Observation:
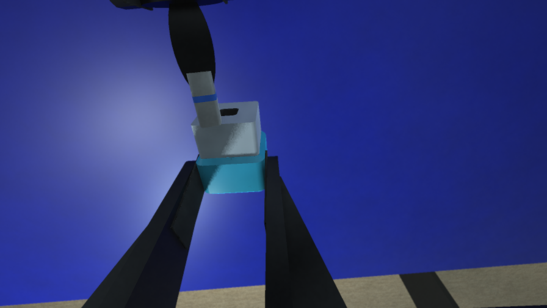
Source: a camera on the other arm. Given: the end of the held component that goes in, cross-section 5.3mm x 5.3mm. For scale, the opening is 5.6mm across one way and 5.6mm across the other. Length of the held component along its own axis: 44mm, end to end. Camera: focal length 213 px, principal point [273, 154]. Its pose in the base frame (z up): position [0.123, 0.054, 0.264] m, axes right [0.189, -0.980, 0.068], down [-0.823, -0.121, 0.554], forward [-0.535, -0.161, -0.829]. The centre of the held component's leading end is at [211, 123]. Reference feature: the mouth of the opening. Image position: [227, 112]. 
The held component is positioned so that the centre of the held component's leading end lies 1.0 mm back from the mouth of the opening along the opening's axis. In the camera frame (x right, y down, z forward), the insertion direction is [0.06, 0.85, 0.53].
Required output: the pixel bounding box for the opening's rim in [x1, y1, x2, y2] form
[216, 108, 238, 116]

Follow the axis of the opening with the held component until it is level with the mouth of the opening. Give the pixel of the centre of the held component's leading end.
[212, 127]

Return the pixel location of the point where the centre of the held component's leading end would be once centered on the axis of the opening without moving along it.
[227, 108]

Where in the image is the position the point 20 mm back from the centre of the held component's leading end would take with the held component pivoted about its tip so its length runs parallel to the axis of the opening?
[190, 33]

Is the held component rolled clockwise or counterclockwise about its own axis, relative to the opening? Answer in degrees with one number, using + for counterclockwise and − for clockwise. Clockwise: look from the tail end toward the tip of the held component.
12

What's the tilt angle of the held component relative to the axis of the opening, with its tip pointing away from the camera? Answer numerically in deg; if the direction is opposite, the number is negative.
-4

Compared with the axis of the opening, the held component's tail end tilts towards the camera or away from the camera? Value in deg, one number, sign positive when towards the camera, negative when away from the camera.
-4

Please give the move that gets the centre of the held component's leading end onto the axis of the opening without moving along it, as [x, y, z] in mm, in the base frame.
[0.3, -2.8, -10.4]

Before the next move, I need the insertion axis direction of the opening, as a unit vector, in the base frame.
[-0.97, -0.24, 0.04]

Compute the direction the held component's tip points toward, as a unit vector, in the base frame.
[-0.96, -0.26, 0.11]

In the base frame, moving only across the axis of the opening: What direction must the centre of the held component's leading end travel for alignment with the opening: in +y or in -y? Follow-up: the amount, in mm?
-y, 2.8 mm

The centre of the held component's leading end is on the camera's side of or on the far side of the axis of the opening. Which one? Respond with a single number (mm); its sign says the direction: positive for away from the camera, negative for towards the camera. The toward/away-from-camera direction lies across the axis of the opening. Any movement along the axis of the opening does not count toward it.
-9.5
